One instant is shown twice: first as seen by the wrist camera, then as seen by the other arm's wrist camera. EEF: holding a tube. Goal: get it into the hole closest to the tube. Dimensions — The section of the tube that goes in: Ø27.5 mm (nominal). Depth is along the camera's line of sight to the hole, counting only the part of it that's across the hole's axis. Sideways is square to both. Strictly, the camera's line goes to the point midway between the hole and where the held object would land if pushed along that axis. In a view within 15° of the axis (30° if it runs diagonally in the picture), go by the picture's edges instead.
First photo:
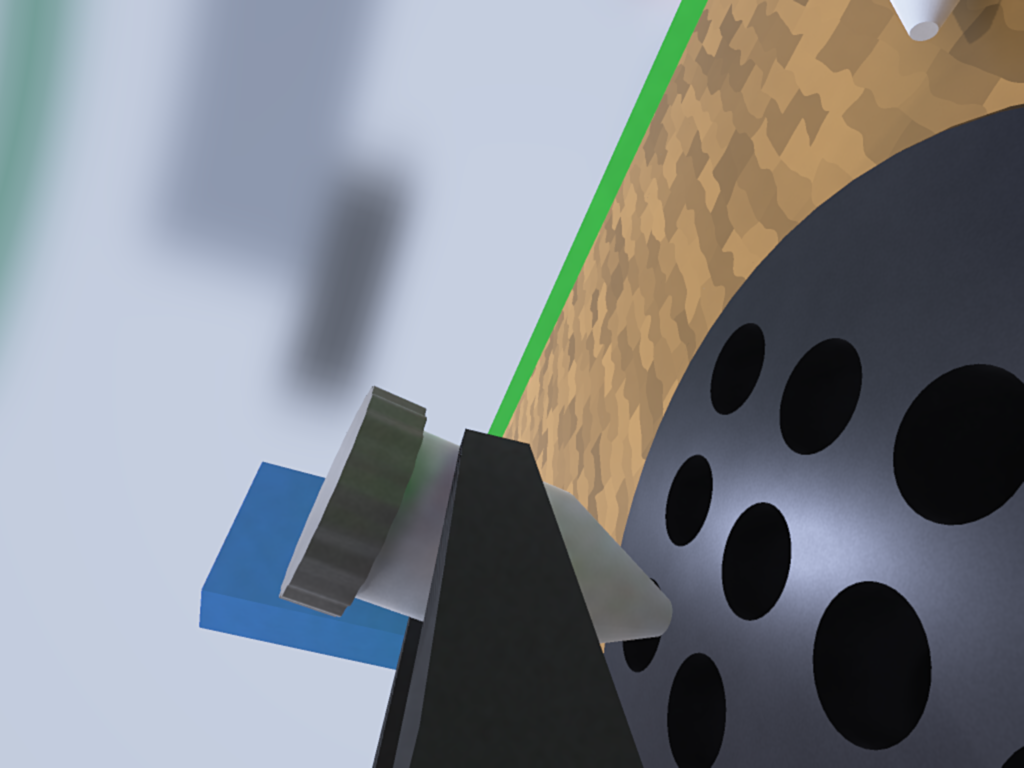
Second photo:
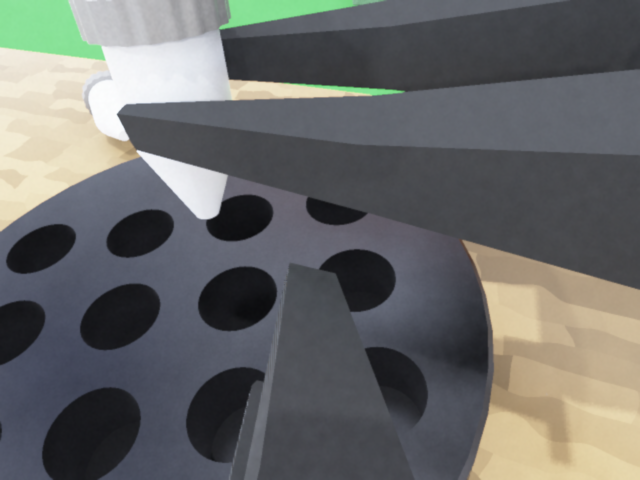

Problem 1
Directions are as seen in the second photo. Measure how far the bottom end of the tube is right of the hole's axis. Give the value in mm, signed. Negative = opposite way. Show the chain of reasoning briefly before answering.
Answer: Tip at (207,212), hole at (237,296)
Gap along the axis ≈ 43.0 mm
Pushed straight in, it lands at (240,297)
Its miss has a component of 2.9 px right
Scale that way ≈ 2.75 px/mm
Offset = 2.9 / 2.75 = 1.1 mm
Final answer: 1.1
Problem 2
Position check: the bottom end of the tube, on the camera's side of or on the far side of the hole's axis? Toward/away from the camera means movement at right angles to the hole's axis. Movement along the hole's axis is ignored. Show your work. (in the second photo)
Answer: The second photo: tip at (207,212), hole at (237,296)
The first photo: tip at (660,616), hole at (865,661)
Let g be the gap along the axis, d the offset away from the second photo's camera, and s the offset to the right in the second photo
s ≈ 1.0 mm
In the second photo it looks 27.2 mm out along the axis: 0.65 g + 0.76 d = 27.2
In the first photo it looks 1.0 mm across the axis (down is positive): -1.0 d + 0.1 s = 1.0
Solving: g = 42.9 mm, d = -0.9 mm
Final answer: Camera's side
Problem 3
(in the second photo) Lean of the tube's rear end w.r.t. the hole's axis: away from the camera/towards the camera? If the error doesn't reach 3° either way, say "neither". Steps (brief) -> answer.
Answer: If it were straight, the tube would be seen about 51° from end-on
It's seen about 58° from end-on
Its rear end leans 58 - 51 = 7° away from the camera, so its tip points towards the camera
Final answer: Away
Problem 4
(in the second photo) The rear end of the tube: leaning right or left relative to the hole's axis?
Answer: Right
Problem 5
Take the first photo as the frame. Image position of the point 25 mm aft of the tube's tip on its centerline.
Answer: (536,568)
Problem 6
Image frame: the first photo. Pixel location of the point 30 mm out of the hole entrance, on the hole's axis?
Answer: (724,626)
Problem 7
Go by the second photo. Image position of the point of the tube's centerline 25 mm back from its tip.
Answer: (187,136)
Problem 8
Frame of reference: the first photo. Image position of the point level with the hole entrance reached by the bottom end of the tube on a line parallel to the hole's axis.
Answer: (868,667)
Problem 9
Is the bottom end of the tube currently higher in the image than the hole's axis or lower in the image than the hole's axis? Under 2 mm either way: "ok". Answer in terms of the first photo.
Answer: ok
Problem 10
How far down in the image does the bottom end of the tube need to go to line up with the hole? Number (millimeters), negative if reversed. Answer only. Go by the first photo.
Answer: -1.0
